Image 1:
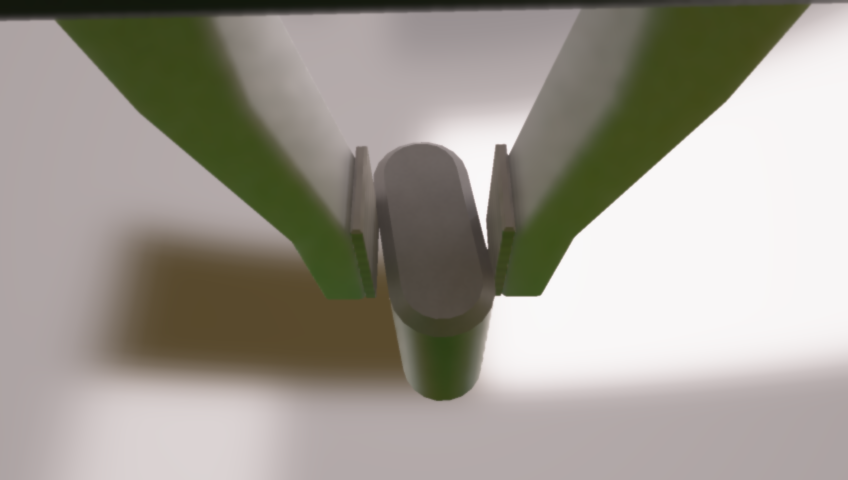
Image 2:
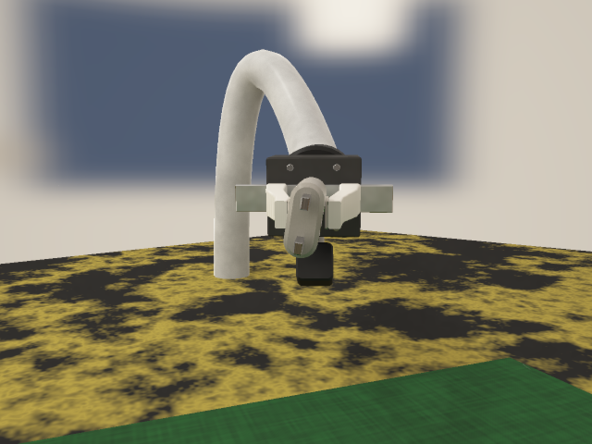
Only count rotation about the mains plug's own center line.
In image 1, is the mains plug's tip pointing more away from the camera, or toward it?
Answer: away
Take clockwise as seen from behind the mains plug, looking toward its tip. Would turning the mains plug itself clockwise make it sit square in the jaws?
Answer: yes
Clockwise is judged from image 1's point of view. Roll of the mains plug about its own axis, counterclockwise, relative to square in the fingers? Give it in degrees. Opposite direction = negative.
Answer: +9
